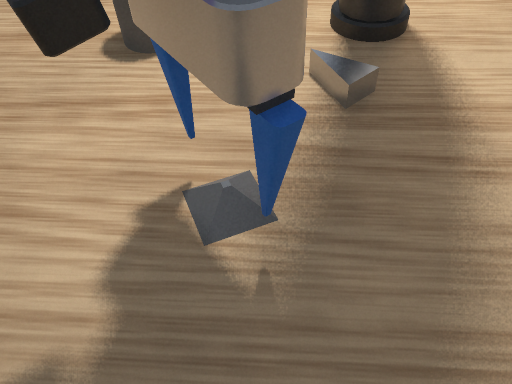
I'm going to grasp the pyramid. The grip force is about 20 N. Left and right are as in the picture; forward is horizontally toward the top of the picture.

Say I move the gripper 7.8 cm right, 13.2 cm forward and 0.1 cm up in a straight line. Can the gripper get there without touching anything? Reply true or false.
true
